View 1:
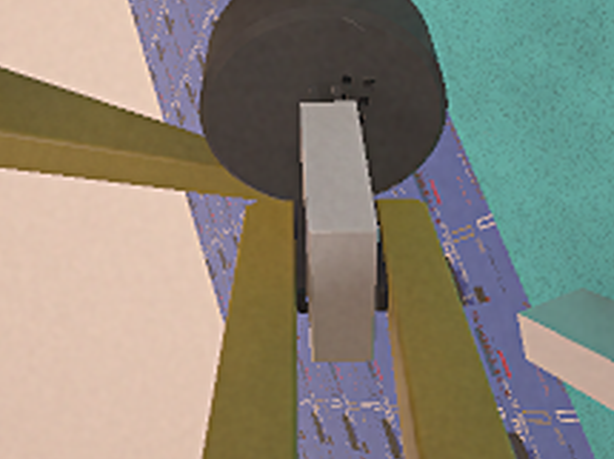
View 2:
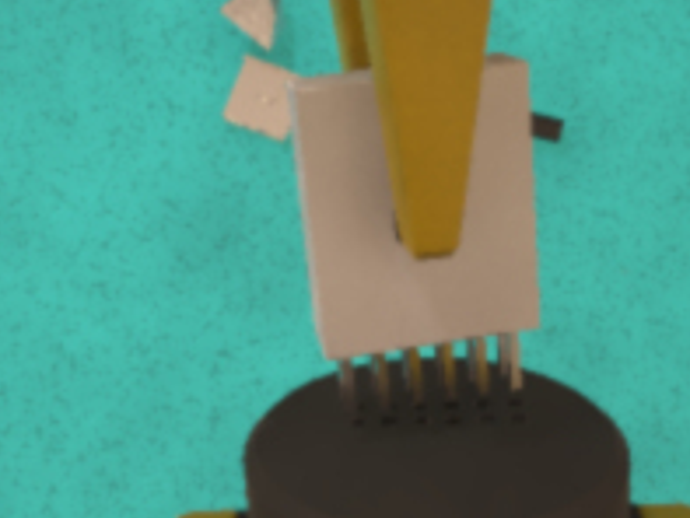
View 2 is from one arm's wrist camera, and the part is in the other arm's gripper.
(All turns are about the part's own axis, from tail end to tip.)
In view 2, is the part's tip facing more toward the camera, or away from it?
Away
